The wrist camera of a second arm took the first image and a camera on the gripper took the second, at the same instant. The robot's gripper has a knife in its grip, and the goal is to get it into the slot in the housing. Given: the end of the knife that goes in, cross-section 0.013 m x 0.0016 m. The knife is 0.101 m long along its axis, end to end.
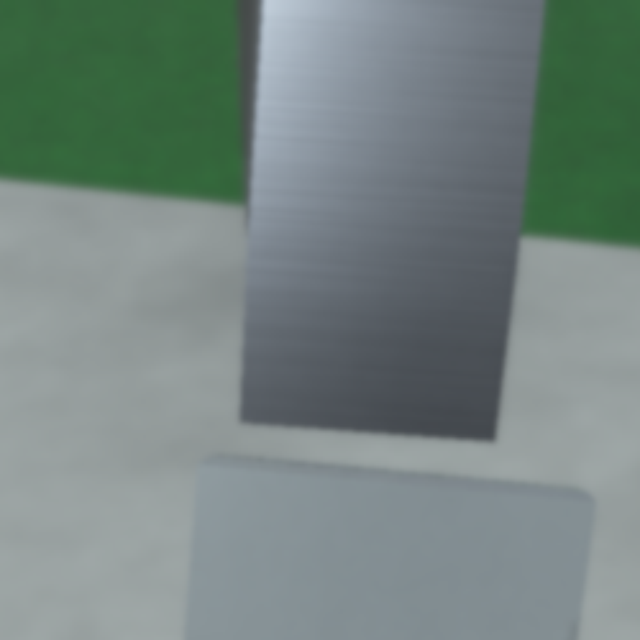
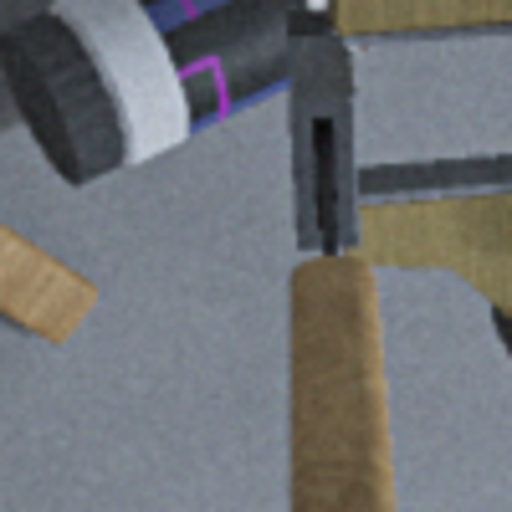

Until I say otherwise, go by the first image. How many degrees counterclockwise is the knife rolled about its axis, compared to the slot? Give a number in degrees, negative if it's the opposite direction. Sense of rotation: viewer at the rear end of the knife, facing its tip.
0.0
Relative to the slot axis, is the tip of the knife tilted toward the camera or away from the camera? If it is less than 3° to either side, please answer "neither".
neither
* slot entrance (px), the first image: (397, 471)
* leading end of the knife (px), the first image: (367, 432)
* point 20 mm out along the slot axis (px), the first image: (443, 35)
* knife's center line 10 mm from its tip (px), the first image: (385, 218)
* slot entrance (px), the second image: (325, 174)
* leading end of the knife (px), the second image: (328, 193)
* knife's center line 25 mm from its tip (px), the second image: (332, 279)
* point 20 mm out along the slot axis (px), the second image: (329, 238)
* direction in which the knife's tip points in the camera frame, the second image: [-0.06, -0.54, 0.84]
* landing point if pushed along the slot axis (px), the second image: (327, 188)
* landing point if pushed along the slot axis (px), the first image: (363, 468)
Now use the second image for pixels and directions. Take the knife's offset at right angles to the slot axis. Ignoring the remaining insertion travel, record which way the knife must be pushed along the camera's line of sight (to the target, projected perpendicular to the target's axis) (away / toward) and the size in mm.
Toward, 1.7 mm
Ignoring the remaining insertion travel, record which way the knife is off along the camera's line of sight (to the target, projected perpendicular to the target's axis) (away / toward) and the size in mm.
Away, 1.7 mm
